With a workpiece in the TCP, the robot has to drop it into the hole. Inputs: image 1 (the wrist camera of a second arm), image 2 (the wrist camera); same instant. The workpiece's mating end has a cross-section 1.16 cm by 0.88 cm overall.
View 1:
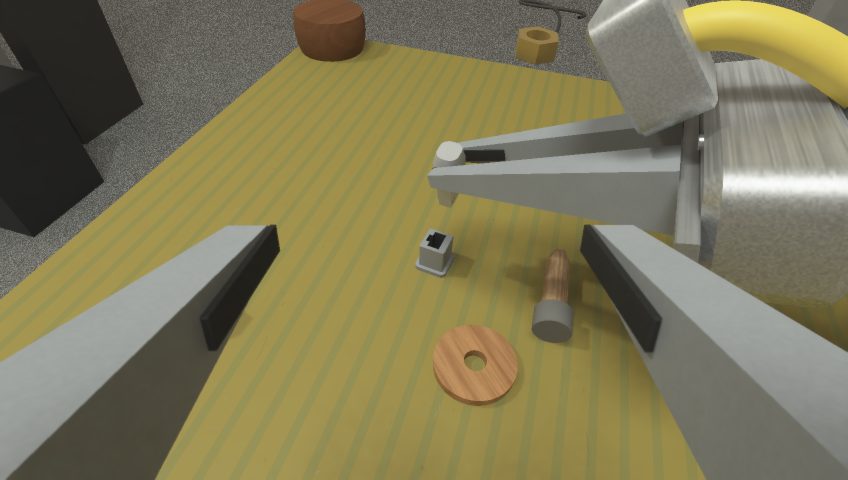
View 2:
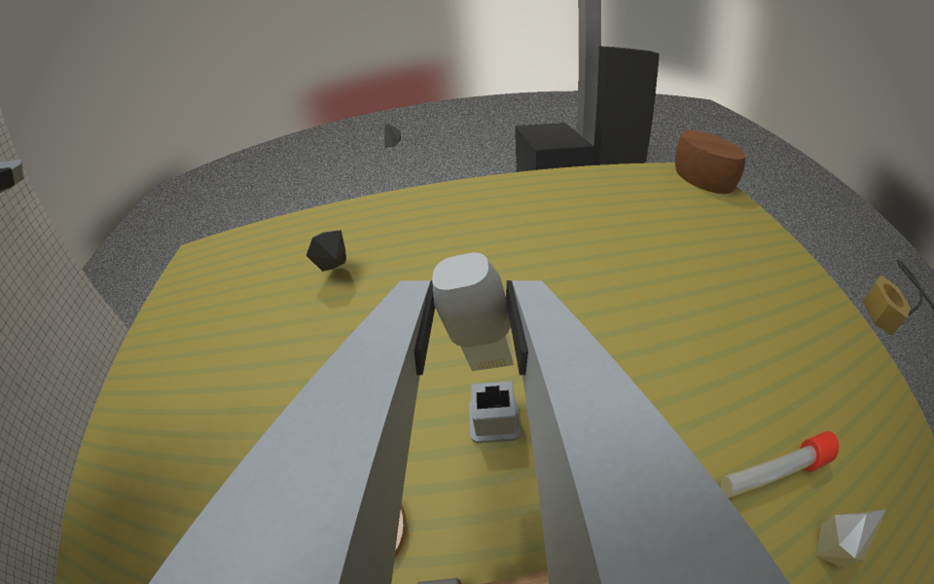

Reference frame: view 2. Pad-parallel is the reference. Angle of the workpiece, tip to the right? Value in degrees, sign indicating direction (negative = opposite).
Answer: 15

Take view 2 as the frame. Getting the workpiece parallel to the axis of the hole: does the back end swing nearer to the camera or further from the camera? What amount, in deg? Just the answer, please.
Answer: nearer, 1°

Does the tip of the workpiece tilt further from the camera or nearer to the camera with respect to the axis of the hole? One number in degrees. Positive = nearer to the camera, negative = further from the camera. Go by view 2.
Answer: 1

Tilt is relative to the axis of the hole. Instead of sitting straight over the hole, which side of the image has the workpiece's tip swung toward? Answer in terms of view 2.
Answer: Right

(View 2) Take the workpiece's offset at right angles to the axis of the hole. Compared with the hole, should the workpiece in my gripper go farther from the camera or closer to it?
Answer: It should go farther from the camera.

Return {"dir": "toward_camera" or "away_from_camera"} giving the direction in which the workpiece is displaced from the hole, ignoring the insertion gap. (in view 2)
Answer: {"dir": "toward_camera"}

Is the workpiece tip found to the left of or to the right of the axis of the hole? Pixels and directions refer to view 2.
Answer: right

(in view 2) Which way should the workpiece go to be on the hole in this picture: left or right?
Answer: left

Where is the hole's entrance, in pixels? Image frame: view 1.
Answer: (436, 240)

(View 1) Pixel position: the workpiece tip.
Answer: (449, 198)

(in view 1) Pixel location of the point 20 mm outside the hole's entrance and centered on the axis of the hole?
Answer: (439, 214)

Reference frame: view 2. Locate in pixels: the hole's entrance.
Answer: (493, 399)

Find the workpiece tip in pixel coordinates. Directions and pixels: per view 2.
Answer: (492, 358)

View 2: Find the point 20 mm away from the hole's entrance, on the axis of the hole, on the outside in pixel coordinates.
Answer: (490, 370)

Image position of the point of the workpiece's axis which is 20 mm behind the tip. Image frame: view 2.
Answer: (475, 311)

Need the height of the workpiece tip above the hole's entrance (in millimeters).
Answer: 32.7 mm

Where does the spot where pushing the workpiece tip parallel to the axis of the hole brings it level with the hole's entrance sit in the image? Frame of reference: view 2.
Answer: (495, 410)

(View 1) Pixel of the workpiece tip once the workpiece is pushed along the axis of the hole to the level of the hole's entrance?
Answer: (444, 242)

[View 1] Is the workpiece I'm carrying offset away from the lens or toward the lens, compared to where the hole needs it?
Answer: It's offset toward the lens.

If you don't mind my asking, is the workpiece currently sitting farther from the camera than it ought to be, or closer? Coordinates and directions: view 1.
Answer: closer
